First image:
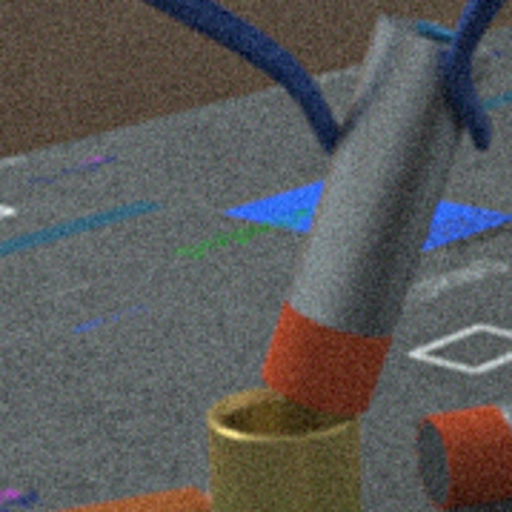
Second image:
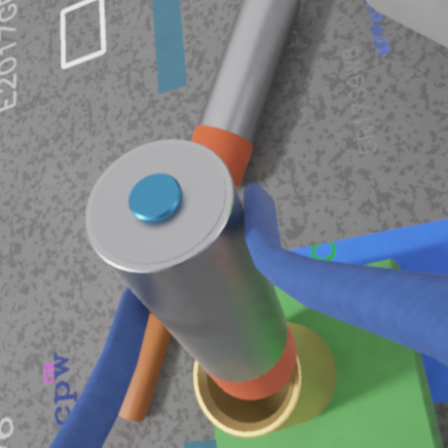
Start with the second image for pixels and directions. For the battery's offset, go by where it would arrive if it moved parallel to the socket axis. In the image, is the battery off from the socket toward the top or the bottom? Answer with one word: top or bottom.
top
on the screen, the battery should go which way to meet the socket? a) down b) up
a
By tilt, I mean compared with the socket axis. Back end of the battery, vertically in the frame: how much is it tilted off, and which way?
16°, up
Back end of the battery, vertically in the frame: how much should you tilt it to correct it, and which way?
16°, down
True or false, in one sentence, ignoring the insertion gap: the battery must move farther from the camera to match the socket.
True, it must move farther from the camera.
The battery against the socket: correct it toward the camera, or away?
away
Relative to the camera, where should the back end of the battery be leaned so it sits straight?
Away from the camera
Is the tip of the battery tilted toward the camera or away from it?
away
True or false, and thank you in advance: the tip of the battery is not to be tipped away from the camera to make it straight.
True
